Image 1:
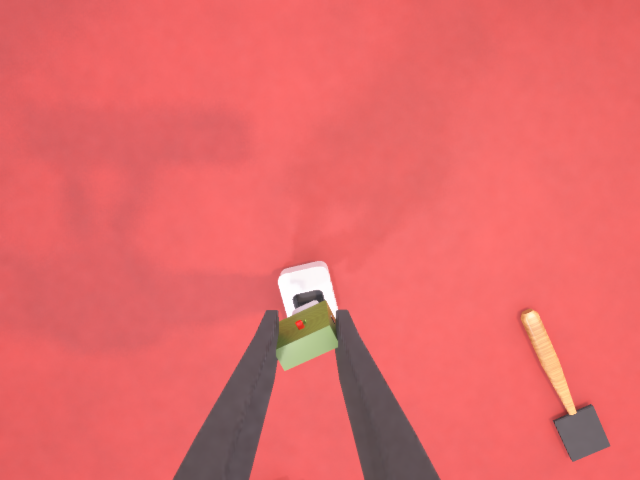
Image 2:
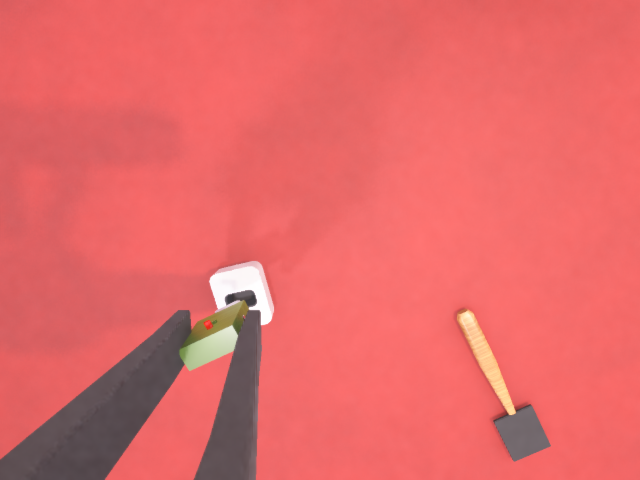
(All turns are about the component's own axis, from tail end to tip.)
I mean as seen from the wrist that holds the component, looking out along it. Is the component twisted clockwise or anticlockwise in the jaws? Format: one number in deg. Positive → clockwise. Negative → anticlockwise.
-26.0
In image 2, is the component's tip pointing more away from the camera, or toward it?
Away
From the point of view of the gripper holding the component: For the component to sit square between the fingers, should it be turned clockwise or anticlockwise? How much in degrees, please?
26.0° clockwise
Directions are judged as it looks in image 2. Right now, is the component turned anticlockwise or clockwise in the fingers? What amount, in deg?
26.0° anticlockwise
